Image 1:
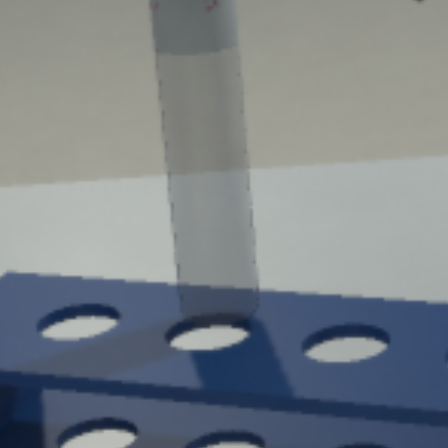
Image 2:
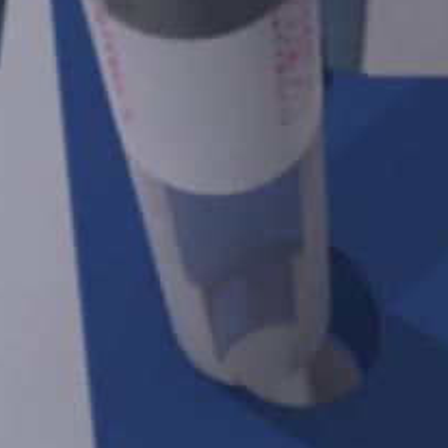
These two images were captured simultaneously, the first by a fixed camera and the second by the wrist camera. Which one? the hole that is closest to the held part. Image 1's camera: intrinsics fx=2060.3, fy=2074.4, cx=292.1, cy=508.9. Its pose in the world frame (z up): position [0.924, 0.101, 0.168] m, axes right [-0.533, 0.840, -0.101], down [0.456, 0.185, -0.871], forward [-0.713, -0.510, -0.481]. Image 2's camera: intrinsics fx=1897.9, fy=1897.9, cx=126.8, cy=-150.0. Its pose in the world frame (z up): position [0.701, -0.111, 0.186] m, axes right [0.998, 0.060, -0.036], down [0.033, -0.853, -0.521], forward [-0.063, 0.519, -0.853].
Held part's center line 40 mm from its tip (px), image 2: (215, 88)

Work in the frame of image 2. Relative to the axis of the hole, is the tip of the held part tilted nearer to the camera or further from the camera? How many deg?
Further, 1 deg

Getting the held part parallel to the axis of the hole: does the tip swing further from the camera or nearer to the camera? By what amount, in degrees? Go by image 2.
Nearer, 1 deg
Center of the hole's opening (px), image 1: (208, 331)
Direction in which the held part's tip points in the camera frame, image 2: [0.10, 0.52, 0.85]
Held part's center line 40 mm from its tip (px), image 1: (195, 37)
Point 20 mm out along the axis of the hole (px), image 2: (310, 225)
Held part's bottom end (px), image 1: (220, 312)
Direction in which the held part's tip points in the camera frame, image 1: [0.07, 0.90, 0.43]
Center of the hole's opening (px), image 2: (297, 320)
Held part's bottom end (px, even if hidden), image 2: (250, 311)

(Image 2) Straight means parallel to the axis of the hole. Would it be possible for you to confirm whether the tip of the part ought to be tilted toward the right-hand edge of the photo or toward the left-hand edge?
It ought to be tilted toward the left-hand edge.

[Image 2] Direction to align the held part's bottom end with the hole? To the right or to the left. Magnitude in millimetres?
Right, 3.5 mm

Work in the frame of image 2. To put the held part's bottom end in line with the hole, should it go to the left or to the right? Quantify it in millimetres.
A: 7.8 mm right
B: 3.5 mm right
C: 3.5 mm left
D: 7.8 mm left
B
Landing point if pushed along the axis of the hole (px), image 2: (250, 317)
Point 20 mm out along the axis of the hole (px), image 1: (191, 201)
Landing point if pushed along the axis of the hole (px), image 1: (221, 322)

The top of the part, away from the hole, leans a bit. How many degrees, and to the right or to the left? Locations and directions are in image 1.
2° to the right

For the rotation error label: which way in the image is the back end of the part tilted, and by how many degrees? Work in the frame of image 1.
Right, 2°
